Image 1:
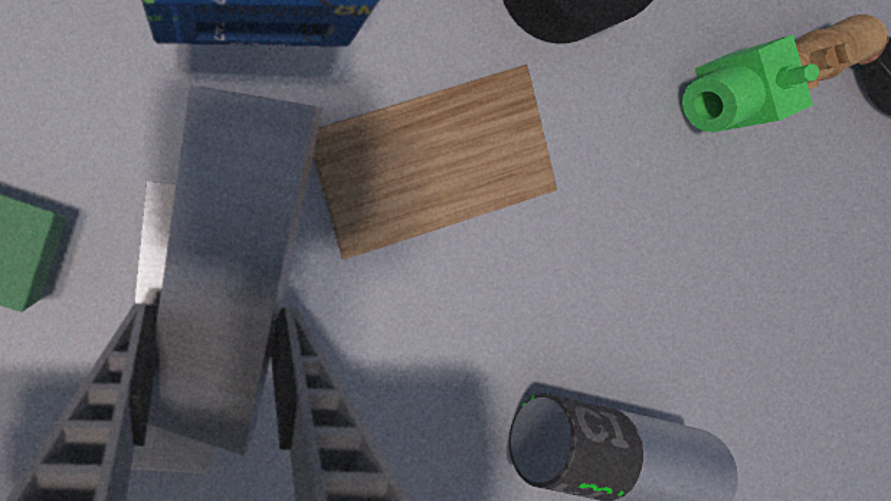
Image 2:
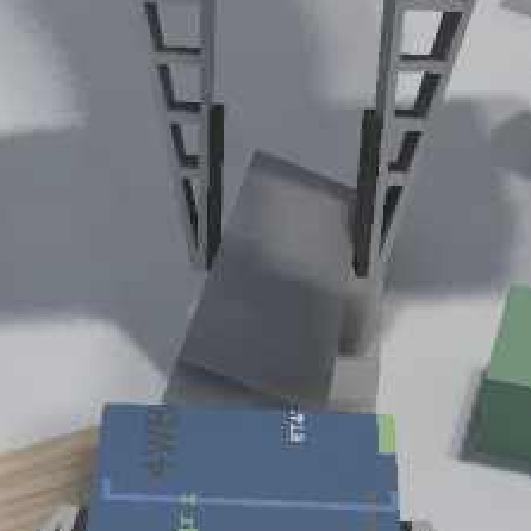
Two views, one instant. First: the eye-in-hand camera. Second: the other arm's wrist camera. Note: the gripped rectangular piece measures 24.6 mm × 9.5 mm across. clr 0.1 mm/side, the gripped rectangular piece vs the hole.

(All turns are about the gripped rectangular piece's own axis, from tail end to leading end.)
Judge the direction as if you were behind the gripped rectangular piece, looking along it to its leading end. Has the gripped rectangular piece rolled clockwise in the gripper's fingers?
no
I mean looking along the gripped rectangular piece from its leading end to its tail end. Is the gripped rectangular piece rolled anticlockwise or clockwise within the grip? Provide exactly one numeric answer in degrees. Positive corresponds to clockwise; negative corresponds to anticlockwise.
18
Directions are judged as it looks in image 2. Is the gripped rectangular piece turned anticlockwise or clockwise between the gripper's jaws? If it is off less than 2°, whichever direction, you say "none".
clockwise
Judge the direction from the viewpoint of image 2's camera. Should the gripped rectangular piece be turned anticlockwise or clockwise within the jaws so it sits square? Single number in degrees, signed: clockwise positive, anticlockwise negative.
-18
